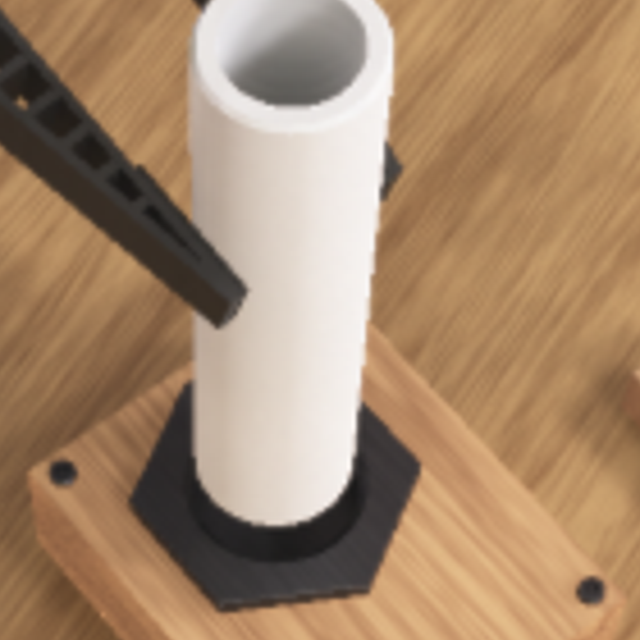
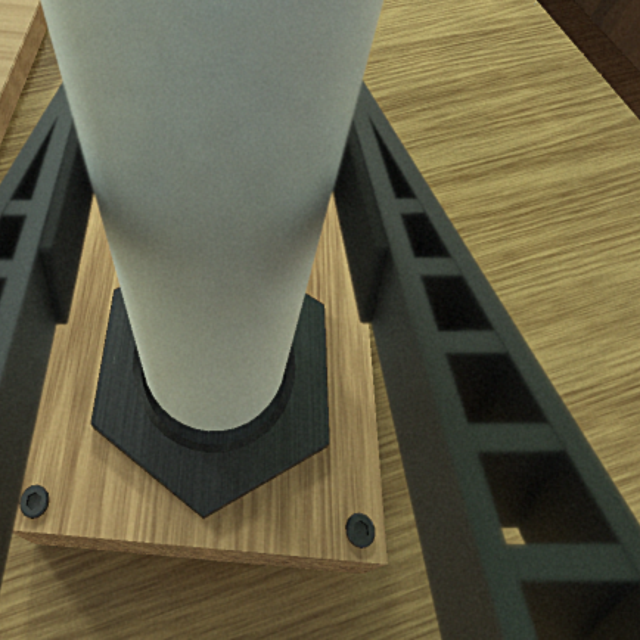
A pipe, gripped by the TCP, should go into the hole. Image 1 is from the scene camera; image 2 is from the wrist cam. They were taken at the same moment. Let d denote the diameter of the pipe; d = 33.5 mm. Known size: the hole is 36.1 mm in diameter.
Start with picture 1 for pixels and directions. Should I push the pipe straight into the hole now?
Yes. It's lined up and straight, so push it straight in.
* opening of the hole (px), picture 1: (275, 480)
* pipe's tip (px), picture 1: (273, 455)
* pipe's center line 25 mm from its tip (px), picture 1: (276, 393)
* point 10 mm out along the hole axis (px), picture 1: (276, 457)
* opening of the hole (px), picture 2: (213, 360)
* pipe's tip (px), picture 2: (214, 351)
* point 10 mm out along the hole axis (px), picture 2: (213, 347)
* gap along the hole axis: 9.9 mm
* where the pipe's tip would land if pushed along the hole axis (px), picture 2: (214, 364)
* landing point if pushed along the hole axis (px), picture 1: (272, 478)
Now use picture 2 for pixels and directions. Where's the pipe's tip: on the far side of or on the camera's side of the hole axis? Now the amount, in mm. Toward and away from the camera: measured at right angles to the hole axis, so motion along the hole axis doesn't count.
0.9 mm to the camera's side
